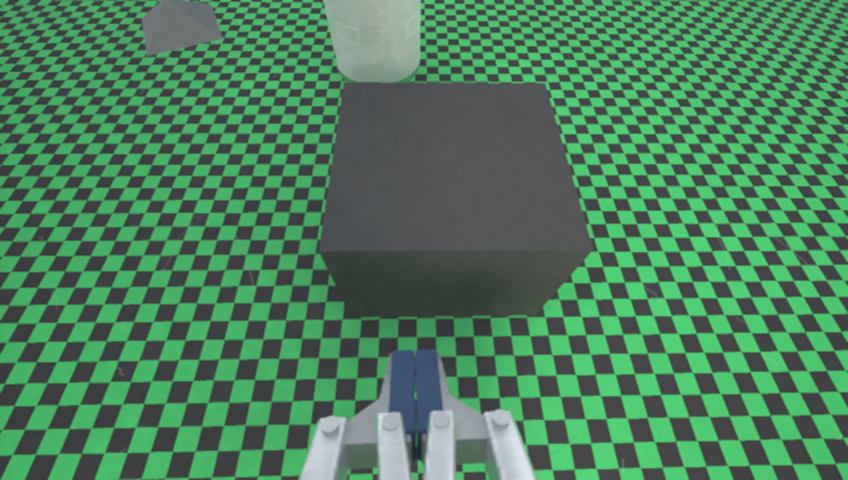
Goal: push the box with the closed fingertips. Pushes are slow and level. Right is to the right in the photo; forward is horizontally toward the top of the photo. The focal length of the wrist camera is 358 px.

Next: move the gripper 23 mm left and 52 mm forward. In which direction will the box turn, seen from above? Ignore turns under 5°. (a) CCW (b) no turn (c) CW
c

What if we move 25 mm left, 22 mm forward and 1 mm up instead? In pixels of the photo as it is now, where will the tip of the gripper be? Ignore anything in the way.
(347, 299)

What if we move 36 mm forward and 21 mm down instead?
(416, 286)

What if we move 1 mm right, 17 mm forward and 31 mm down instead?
(418, 338)

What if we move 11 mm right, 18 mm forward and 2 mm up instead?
(447, 310)

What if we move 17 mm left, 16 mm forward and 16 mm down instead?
(371, 328)

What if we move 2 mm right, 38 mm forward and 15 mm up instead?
(421, 241)
